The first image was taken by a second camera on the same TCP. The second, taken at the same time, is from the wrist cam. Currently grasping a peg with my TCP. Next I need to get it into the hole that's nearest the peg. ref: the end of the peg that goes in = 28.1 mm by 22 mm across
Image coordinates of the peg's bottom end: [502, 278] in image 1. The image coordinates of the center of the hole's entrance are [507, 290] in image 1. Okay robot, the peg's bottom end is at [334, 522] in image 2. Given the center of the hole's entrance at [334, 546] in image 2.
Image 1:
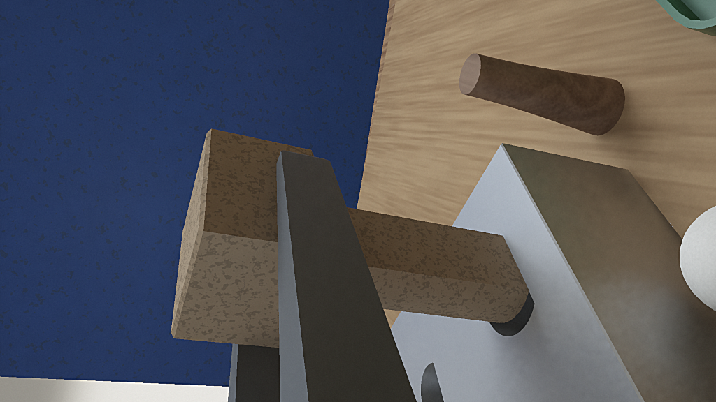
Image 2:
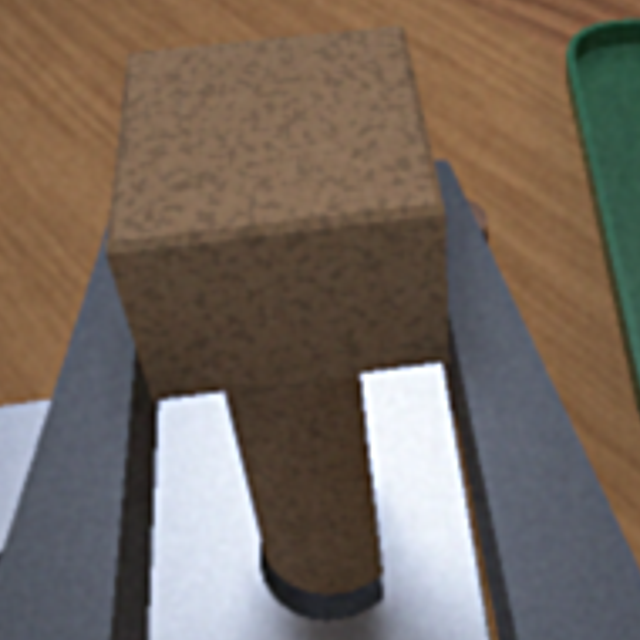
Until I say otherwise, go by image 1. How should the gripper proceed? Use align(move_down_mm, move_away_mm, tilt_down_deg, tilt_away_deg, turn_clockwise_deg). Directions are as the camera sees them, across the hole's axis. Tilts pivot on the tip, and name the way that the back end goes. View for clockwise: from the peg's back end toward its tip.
align(3.5, -2.9, 1, 1, 1)
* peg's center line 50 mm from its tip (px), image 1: [357, 256]
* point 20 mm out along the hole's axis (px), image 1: [451, 283]
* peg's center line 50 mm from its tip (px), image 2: [308, 354]
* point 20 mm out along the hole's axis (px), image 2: [321, 487]
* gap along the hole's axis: 0.4 mm
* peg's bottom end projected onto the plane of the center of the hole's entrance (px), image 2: [335, 524]
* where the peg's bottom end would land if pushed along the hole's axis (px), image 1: [503, 278]
